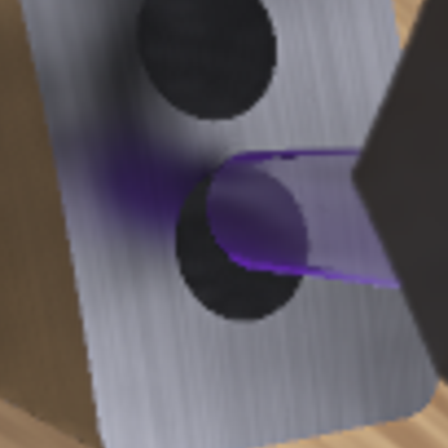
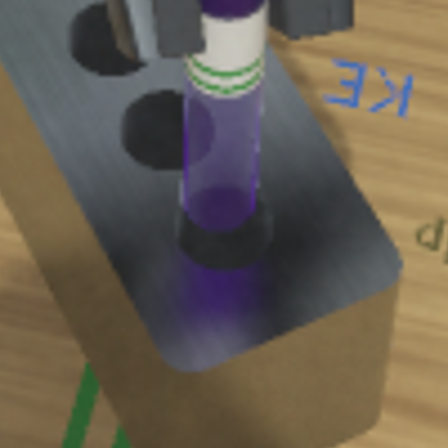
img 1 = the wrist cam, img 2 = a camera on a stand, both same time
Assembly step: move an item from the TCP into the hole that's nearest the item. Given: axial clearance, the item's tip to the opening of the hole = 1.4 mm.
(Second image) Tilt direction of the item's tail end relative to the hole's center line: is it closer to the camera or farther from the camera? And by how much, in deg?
2° farther
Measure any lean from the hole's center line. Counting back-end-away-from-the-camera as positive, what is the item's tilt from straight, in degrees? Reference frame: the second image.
2 degrees
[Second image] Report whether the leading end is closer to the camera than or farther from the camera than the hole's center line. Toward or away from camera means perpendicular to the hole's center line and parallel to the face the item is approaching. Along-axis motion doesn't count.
farther
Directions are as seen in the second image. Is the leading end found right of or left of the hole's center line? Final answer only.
left
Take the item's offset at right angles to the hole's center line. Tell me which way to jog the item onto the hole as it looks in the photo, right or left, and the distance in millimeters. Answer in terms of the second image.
Right, 0.8 millimeters
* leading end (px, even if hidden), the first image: [252, 210]
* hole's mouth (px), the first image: [243, 244]
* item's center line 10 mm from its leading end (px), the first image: [309, 212]
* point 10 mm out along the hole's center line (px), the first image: [297, 254]
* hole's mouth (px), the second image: [223, 227]
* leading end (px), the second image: [218, 203]
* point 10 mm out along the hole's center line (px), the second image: [225, 189]
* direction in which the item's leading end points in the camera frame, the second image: [0.00, 0.70, 0.71]
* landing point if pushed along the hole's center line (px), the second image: [218, 208]
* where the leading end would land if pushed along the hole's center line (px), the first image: [245, 209]
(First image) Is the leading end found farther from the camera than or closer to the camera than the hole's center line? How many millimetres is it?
0.1 mm closer
